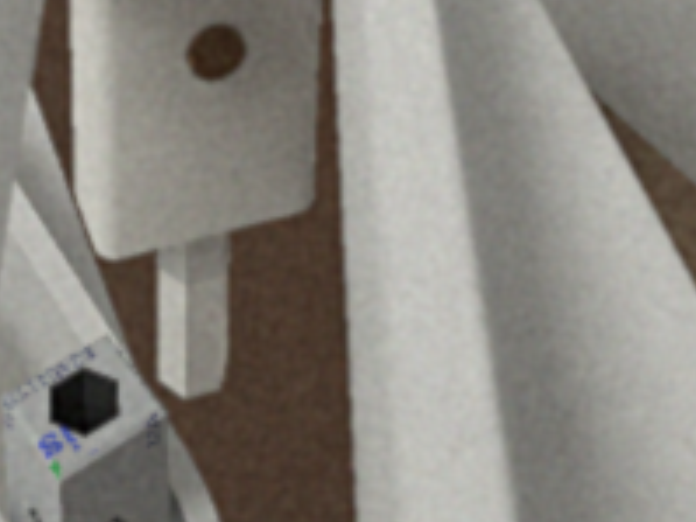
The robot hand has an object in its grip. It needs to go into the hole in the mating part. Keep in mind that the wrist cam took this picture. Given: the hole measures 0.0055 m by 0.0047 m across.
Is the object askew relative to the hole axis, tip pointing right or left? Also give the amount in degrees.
1° left

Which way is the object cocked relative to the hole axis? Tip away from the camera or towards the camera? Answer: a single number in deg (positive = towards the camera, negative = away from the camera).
+3

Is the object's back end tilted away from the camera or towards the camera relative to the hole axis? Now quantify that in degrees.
3° away

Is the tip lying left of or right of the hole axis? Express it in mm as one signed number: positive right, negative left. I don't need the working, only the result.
+7.9

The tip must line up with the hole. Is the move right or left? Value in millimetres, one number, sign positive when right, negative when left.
-7.9

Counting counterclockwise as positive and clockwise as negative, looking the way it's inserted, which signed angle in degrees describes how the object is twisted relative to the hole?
-16°

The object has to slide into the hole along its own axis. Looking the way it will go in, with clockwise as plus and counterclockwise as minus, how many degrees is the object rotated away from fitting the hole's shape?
+16°
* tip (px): [192, 370]
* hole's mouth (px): [84, 401]
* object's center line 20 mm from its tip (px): [194, 145]
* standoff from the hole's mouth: 3.1 mm
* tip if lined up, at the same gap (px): [82, 370]
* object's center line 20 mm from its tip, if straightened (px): [191, 158]
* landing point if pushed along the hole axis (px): [192, 401]
